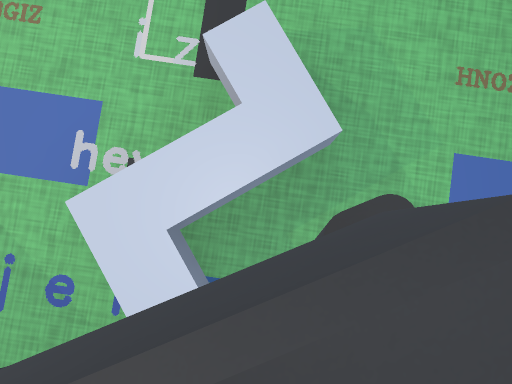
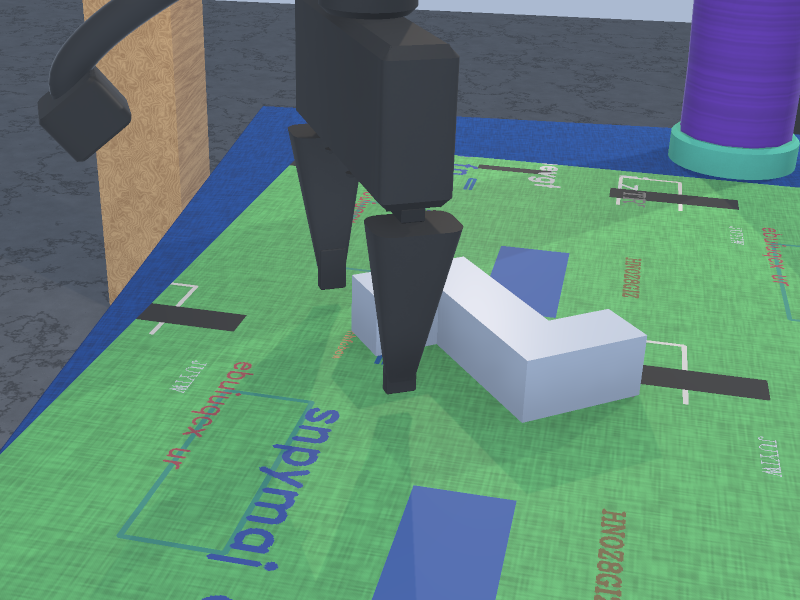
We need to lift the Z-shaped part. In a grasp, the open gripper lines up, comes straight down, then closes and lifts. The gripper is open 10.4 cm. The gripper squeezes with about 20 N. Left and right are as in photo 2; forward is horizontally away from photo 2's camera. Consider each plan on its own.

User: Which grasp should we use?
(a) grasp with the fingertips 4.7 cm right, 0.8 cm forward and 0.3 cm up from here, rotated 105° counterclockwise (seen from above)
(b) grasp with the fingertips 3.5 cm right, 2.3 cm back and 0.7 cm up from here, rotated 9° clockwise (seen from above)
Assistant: (a)

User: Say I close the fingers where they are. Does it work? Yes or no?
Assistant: Yes

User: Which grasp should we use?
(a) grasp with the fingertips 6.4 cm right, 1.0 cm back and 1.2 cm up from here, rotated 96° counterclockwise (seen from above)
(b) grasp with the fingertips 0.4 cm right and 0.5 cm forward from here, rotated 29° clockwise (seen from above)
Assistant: (a)

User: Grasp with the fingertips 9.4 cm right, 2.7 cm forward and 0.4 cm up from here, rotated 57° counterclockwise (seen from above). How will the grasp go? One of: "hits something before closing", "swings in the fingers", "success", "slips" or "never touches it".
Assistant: hits something before closing

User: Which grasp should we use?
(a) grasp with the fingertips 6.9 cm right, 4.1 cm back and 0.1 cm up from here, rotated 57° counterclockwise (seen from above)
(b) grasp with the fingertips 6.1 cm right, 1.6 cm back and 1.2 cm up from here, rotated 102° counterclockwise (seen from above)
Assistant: (b)

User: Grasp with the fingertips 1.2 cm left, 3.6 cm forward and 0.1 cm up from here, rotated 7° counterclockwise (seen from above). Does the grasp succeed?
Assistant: No.
